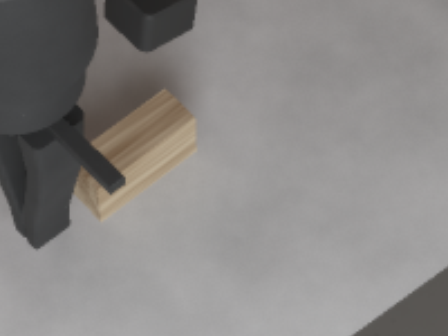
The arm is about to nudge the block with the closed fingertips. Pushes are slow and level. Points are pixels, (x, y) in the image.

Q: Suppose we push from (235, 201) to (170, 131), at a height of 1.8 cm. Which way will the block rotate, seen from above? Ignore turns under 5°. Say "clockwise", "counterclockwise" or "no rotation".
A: counterclockwise
